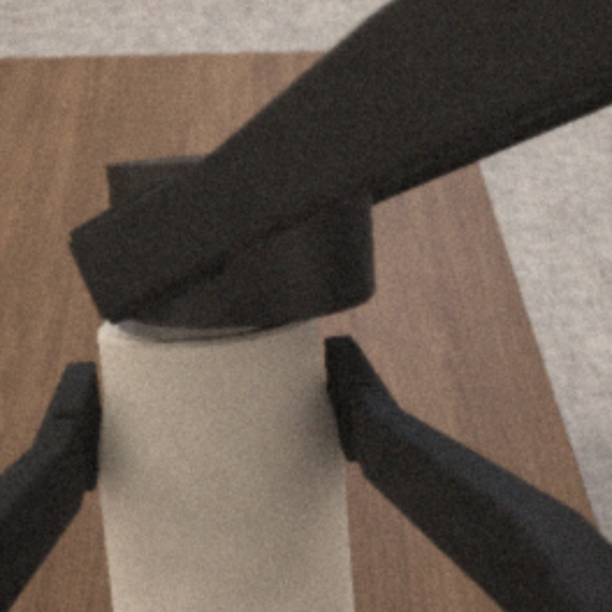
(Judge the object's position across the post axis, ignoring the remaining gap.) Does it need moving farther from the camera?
Yes.

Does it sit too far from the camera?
No.

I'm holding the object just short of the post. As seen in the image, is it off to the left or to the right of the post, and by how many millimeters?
To the right, 8.1 mm
